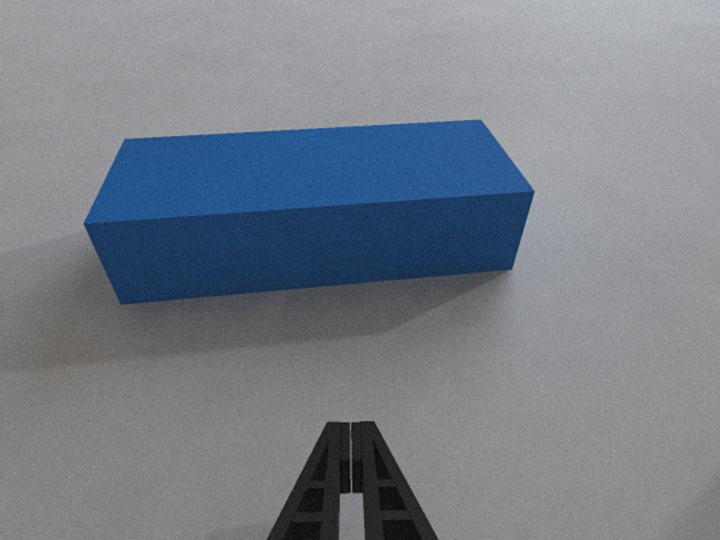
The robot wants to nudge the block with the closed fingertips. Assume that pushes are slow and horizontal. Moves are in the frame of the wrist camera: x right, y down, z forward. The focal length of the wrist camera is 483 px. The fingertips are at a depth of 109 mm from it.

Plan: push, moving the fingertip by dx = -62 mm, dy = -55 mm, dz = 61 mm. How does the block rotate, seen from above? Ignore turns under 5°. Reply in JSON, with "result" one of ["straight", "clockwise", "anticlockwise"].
{"result": "clockwise"}

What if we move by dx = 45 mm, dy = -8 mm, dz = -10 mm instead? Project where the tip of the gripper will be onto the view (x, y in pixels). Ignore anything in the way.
[567, 413]

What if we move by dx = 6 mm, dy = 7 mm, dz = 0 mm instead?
[378, 467]
